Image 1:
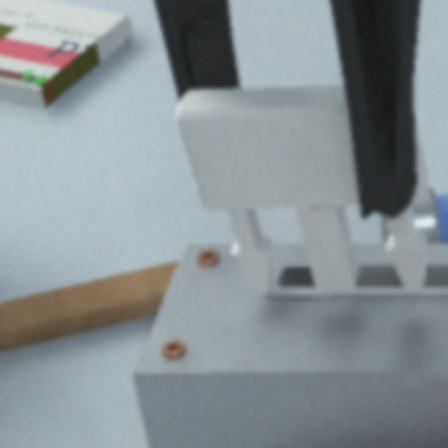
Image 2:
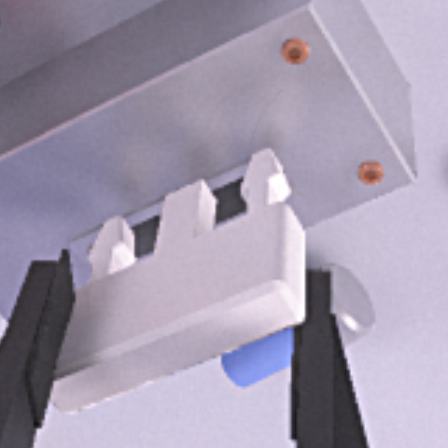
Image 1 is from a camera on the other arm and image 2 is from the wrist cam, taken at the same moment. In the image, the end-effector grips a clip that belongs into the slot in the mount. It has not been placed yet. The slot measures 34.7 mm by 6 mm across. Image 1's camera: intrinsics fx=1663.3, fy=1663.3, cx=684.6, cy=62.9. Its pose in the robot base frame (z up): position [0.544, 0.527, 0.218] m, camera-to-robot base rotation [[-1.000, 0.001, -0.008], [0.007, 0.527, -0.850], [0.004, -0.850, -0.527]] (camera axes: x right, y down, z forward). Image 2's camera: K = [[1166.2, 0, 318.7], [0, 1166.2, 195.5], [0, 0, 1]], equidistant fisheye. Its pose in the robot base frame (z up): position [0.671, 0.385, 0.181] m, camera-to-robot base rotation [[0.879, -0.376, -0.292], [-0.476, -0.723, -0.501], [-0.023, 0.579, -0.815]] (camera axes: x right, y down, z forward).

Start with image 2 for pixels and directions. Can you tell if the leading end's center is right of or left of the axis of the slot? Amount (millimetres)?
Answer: 1.0 mm right
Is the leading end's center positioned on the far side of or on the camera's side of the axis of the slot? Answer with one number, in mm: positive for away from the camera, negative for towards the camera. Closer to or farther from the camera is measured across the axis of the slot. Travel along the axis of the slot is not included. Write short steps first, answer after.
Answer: Image 2: leading end at (191, 196), slot at (179, 222)
Image 1: leading end at (338, 281), slot at (378, 276)
Let g be the gap along the axis, d the offset away from image 2's camera, and s the offset to the right in image 2
s ≈ 1.0 mm
In image 2 it looks -4.3 mm out along the axis: 0.61 g + 0.79 d = -4.3
In image 1 it looks -6.8 mm across the axis (right is positive): 0.81 d - 0.59 s = -6.8
Solving: g = 2.9 mm, d = -7.7 mm
=> -7.7
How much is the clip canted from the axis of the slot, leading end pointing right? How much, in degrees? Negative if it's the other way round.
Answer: -1
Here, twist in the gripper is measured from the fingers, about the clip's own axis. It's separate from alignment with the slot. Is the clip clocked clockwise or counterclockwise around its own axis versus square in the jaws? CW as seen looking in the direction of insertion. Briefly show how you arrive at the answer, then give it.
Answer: Across its leading end, its midline runs from (110, 233) to (276, 158)
Square in the fingers, that would run from (96, 195) to (287, 198)
So it's rolled about 28° counterclockwise
=> counterclockwise
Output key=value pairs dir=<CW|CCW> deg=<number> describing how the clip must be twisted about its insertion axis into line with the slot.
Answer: dir=CCW deg=2
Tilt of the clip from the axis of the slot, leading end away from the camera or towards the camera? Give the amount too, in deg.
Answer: 5° away
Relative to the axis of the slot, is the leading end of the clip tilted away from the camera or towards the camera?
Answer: away
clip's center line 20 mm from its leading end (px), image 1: (316, 192)
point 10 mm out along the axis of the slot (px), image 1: (372, 230)
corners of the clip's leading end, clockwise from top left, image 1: (256, 275), (426, 270), (422, 288), (250, 293)
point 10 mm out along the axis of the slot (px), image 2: (172, 261)
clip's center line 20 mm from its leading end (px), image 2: (179, 269)
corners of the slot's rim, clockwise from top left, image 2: (83, 248), (263, 167), (282, 195), (103, 273)
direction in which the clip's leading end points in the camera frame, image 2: [-0.01, -0.51, 0.86]
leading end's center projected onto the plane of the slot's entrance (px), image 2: (193, 186)
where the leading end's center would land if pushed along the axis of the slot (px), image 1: (340, 295)
